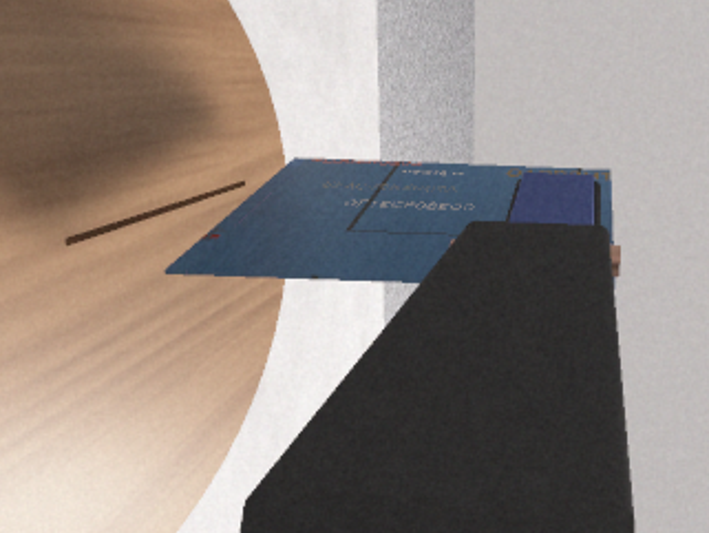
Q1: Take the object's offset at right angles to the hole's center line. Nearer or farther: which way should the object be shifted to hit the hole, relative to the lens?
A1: Nearer
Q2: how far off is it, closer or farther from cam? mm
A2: farther, 4.9 mm
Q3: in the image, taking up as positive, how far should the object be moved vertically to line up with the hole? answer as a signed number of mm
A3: -0.8 mm
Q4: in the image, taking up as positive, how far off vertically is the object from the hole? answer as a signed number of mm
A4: +0.8 mm
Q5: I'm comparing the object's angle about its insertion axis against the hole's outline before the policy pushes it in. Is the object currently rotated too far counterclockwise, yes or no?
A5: Yes.
